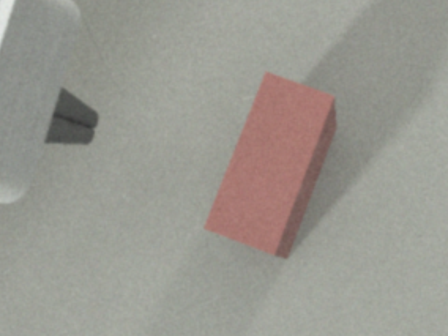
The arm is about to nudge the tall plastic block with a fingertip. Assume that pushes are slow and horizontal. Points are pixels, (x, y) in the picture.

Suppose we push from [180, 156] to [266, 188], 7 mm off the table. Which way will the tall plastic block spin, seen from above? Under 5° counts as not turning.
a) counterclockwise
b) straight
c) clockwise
a
